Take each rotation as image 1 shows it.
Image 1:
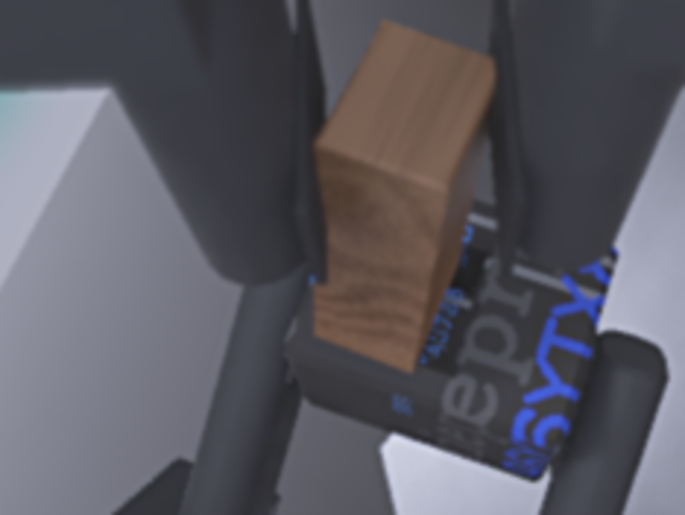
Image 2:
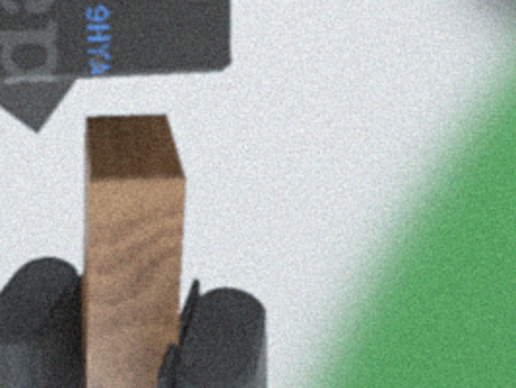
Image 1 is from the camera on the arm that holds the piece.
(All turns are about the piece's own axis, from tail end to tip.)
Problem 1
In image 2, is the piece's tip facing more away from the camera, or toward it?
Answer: toward
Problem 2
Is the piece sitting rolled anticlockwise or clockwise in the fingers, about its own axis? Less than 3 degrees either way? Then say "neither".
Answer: clockwise
